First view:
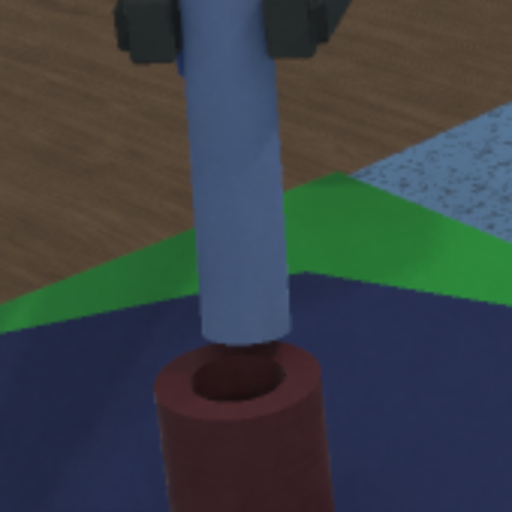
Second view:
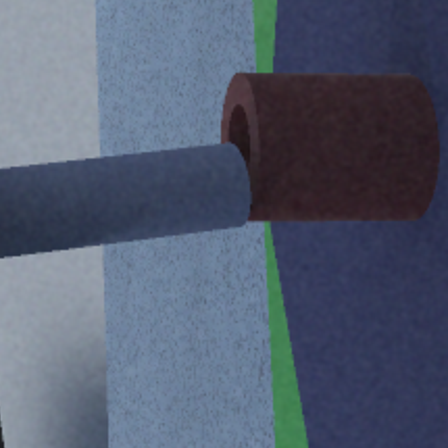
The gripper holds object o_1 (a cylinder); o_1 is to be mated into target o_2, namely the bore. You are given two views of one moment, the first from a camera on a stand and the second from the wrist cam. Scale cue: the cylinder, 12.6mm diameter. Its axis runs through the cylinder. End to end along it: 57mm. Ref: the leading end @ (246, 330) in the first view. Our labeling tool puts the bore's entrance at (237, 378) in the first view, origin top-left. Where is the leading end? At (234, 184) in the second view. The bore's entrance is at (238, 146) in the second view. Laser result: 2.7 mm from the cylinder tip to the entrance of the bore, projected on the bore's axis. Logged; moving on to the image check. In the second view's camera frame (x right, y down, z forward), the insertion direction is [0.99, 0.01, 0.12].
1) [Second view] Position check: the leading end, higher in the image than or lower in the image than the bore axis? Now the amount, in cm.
Lower, 0.58 cm
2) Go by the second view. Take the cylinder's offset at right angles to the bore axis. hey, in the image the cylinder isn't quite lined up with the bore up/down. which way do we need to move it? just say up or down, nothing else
up
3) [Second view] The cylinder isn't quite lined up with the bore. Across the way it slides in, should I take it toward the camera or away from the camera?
away
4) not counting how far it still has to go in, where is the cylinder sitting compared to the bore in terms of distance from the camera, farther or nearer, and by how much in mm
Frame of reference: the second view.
nearer, 7.1 mm
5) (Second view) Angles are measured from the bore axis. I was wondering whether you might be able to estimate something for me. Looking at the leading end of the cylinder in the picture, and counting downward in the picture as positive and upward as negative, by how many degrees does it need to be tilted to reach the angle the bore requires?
+6°
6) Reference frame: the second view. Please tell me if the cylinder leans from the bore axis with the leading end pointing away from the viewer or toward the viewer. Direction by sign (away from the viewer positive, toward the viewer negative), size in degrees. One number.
7
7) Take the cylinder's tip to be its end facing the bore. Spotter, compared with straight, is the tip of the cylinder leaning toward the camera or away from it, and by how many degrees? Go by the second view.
Away from the camera, 7°
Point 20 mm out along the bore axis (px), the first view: (222, 247)
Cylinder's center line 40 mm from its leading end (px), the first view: (228, 54)
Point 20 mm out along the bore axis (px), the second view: (111, 146)
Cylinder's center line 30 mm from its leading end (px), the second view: (38, 208)
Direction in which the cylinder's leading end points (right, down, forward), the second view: [0.97, -0.08, 0.24]
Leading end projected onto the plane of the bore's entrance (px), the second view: (251, 184)
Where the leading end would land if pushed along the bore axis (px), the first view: (248, 346)
